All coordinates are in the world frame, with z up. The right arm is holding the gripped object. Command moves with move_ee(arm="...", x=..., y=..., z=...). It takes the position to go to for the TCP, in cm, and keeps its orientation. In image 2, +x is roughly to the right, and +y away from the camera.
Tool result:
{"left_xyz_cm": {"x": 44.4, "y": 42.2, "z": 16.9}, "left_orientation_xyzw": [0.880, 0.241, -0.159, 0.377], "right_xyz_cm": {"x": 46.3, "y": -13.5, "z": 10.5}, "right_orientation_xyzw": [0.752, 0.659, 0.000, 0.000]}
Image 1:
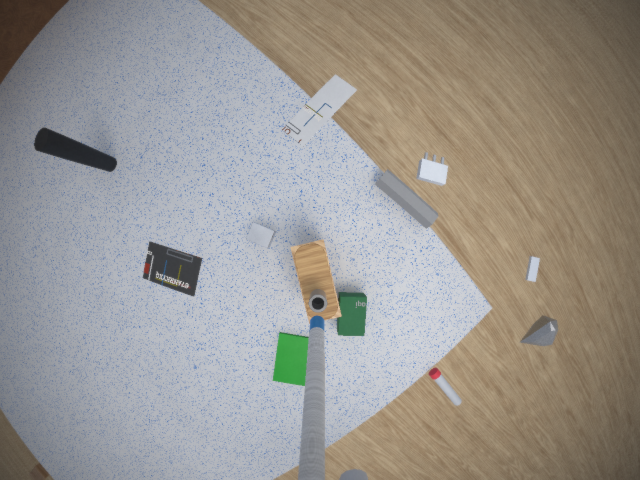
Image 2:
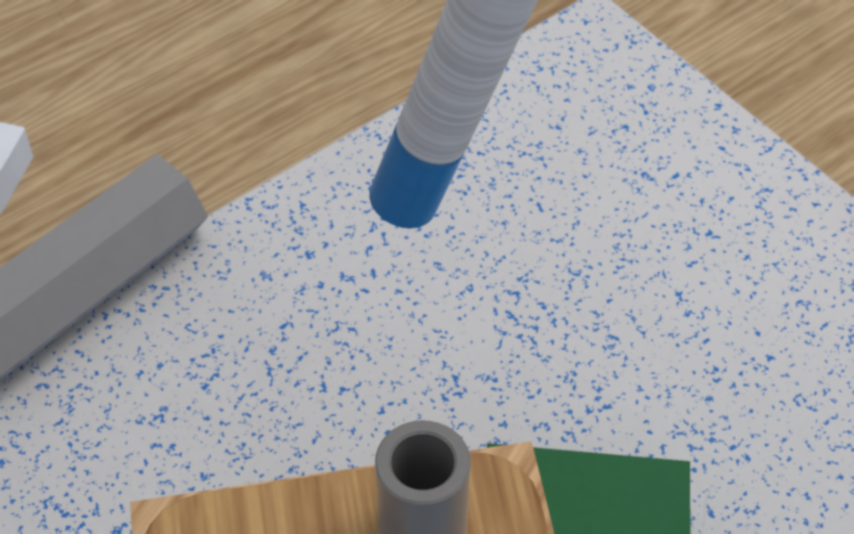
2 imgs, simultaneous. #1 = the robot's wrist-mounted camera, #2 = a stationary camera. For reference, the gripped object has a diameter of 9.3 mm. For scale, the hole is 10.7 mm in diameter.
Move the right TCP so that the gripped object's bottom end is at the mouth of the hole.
move_ee(arm="right", x=46.6, y=-13.5, z=3.7)
